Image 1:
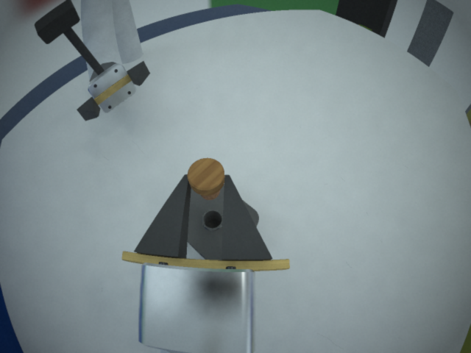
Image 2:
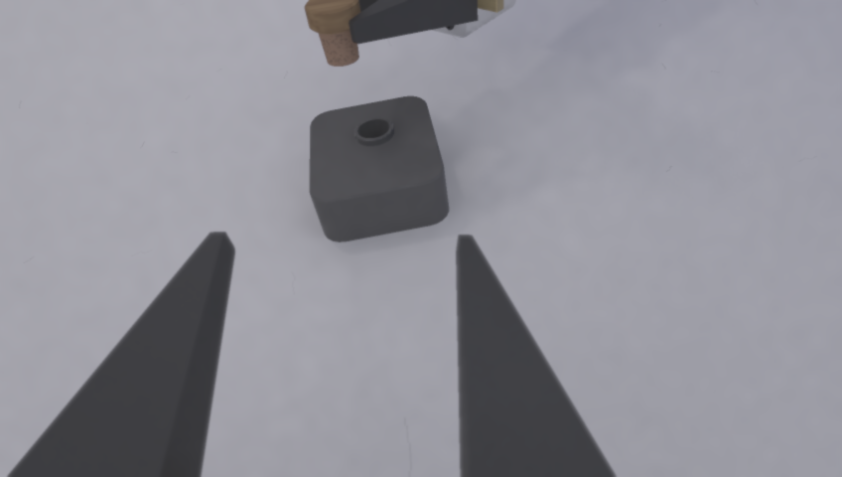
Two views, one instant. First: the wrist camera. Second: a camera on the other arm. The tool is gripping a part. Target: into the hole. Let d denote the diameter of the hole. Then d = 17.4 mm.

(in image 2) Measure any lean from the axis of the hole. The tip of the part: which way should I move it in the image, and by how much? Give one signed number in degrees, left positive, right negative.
-1.8°

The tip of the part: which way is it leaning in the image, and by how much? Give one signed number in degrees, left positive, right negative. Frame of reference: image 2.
1.8°

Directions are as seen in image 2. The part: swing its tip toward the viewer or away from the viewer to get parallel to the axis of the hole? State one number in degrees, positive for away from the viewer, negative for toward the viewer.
1.4

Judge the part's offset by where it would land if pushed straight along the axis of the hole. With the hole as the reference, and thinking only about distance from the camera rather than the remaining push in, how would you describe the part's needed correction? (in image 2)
Further from the camera

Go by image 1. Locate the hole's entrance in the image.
(212, 219)

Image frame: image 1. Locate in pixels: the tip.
(209, 190)

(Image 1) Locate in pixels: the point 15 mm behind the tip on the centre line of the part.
(207, 181)

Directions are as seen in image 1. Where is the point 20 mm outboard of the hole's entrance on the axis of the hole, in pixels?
(210, 211)

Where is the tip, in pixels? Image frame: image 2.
(343, 59)

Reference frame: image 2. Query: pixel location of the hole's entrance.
(373, 128)

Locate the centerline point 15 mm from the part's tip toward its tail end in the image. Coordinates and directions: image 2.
(336, 27)

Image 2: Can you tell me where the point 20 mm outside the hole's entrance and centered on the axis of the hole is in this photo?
(366, 95)

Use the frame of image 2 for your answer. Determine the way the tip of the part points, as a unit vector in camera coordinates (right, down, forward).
[0.10, 0.72, 0.69]

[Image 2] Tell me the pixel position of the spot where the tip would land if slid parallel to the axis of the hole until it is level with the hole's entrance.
(362, 135)

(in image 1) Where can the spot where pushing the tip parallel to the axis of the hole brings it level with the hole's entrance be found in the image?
(214, 211)

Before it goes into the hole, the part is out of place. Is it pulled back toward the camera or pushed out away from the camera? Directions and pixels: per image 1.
Pushed out

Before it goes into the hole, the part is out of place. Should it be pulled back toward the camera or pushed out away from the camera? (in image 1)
Pulled back

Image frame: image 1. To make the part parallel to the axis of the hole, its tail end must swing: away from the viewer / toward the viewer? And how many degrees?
2.2° away
